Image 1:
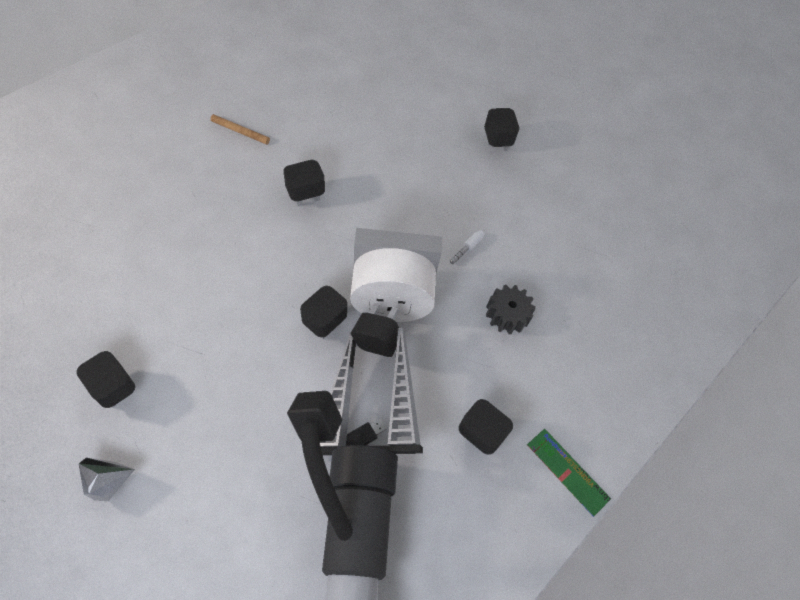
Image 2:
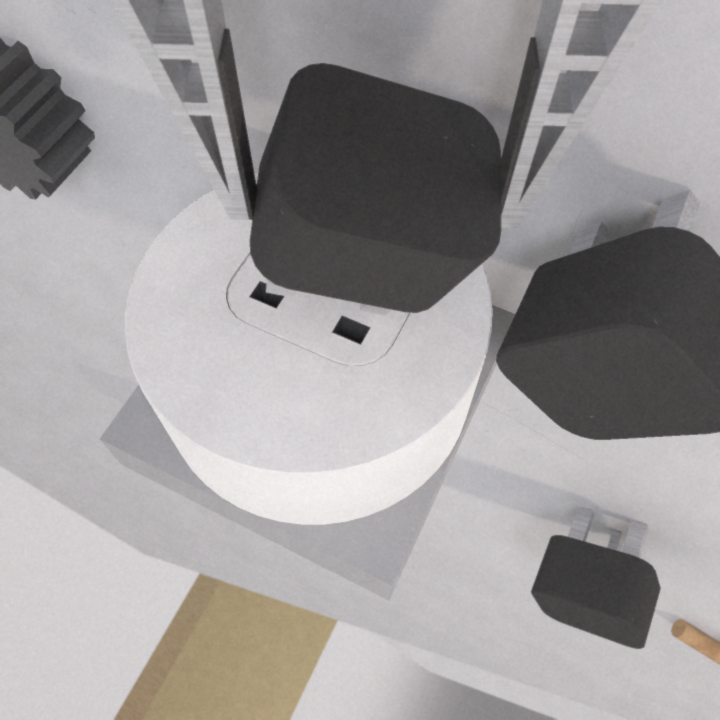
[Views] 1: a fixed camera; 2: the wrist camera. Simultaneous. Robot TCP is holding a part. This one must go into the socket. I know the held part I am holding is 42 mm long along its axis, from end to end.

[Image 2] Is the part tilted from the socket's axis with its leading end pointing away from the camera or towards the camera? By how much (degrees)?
away, 11.8 degrees

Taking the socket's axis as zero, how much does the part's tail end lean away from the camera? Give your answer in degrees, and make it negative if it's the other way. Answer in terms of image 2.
-11.8

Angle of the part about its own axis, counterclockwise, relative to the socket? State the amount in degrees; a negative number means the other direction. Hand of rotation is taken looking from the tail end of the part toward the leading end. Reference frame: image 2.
24.2

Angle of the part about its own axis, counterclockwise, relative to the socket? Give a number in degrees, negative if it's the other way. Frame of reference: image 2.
24.2

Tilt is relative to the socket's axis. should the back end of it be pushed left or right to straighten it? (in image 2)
left

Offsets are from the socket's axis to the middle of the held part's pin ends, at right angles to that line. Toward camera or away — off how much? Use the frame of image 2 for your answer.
1.7 mm away from the camera.
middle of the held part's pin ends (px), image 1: (389, 312)
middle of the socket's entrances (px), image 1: (390, 305)
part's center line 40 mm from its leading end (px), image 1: (372, 343)
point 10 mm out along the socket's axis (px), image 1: (389, 314)
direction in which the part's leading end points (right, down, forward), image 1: [0.43, -0.77, 0.47]
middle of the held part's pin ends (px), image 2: (330, 259)
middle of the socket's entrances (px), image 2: (327, 281)
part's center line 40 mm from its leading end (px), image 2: (393, 166)
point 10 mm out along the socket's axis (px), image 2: (326, 256)
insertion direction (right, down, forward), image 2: [0.00, 0.48, 0.88]
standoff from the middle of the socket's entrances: 6.4 mm
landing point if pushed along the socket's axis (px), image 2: (331, 275)
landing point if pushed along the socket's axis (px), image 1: (390, 306)

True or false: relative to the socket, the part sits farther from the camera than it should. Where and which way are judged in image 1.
True

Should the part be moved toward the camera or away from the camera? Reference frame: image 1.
toward the camera
